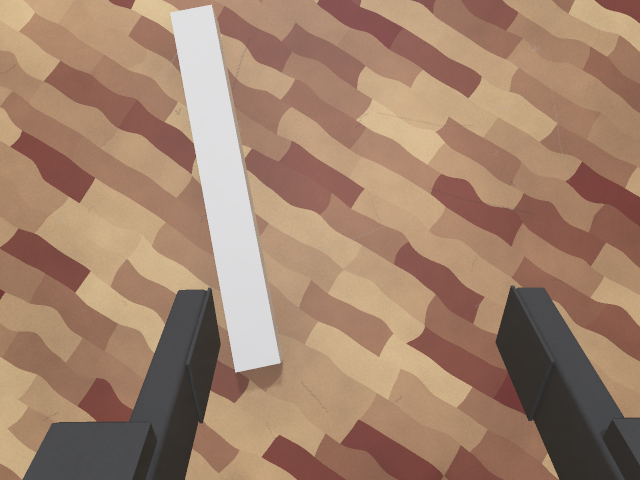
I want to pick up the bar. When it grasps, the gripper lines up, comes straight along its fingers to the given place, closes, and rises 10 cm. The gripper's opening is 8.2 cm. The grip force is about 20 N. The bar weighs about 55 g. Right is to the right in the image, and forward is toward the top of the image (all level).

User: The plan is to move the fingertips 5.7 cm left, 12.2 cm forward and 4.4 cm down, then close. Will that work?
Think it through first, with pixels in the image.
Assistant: Open fingertips: (107, 7) and (309, 6)
Their height above the table: 5.9 cm
Way in: clear.
Between the pads: nothing. They close 4.7 cm short of it.
Answer: No.

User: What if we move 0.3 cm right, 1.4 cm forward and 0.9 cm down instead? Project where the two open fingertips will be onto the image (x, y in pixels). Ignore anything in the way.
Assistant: (233, 268) and (499, 266)

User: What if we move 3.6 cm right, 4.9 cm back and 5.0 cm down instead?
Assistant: (337, 442) and (553, 441)

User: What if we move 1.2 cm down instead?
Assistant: (226, 315) and (489, 313)

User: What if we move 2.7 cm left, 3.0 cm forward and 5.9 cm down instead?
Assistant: (182, 236) and (380, 235)

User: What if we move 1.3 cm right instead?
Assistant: (261, 316) and (547, 314)

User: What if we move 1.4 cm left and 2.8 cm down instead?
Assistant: (194, 313) and (432, 311)
